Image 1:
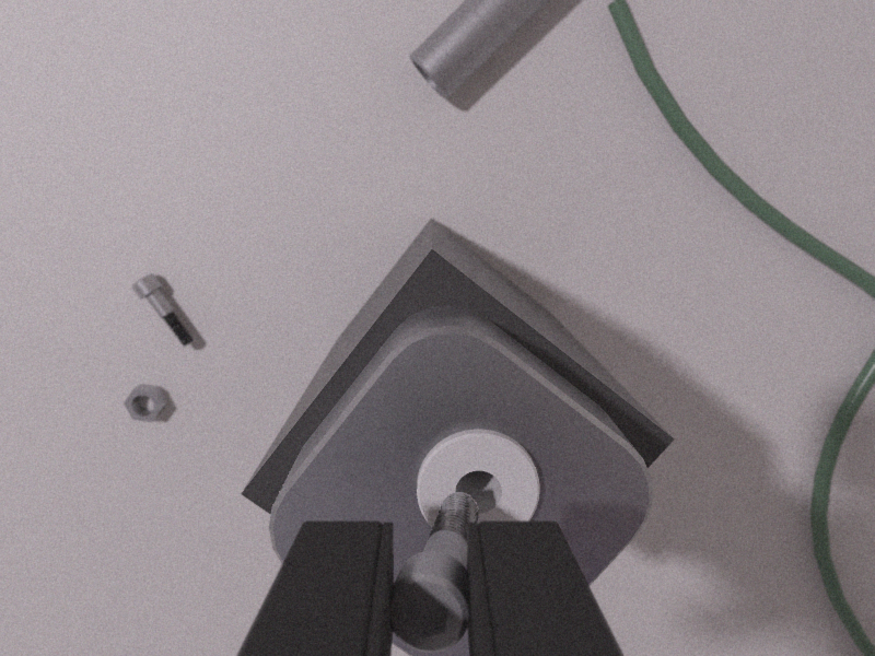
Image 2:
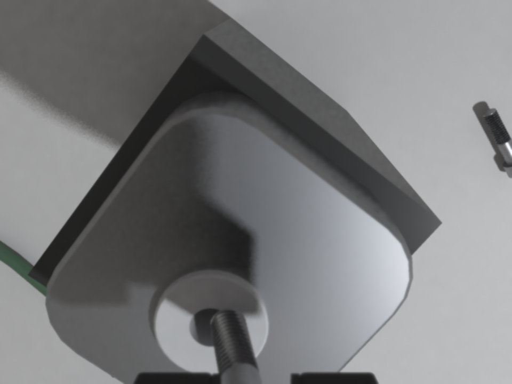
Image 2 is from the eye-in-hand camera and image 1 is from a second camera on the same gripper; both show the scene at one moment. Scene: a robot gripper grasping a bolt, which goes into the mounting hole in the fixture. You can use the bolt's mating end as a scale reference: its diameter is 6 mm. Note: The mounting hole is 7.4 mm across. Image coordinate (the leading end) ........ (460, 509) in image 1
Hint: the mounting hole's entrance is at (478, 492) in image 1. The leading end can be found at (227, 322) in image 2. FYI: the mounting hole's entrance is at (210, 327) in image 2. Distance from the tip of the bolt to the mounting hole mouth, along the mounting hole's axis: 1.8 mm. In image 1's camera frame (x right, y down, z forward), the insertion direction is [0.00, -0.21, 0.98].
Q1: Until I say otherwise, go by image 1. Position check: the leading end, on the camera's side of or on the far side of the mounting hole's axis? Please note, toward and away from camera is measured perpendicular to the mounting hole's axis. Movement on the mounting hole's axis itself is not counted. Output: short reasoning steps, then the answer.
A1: Image 1: leading end at (460, 509), mounting hole at (478, 492)
Image 2: leading end at (227, 322), mounting hole at (210, 327)
Let g be the gap along the axis, d the offset away from image 1's camera, and s the offset to the right in image 1
s ≈ -3.2 mm
In image 1 it looks 2.2 mm out along the axis: 0.46 g + 0.89 d + 0.03 s = 2.2
In image 2 it looks -1.2 mm out along the axis: 0.52 g - 0.82 d + 0.23 s = -1.2
Solving: g = 1.7 mm, d = 1.7 mm
So: Far side
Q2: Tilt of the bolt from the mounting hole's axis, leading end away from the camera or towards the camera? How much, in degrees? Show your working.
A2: Leading end at (460, 509)
20 mm back along its center line: (439, 573)
If it were straight, that would be at (467, 589)
The difference has a component of 17.0 px towards the camera
At about 7.17 px/mm, that's 17.0 / 7.17 = 2.4 mm
Its tail end leans asin(2.4 / 20) = 7° that way, so its leading end points away from the camera
So: Away, 7°
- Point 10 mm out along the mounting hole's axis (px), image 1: (483, 525)
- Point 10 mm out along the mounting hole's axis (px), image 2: (206, 362)
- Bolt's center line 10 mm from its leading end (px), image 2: (236, 362)
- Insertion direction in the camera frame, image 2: [0.00, -0.31, 0.95]
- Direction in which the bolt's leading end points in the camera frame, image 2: [-0.17, -0.39, 0.90]
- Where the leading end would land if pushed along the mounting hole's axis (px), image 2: (228, 317)
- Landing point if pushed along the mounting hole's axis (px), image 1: (459, 504)
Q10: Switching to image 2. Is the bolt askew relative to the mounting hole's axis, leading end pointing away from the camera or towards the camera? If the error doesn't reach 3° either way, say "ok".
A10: Towards
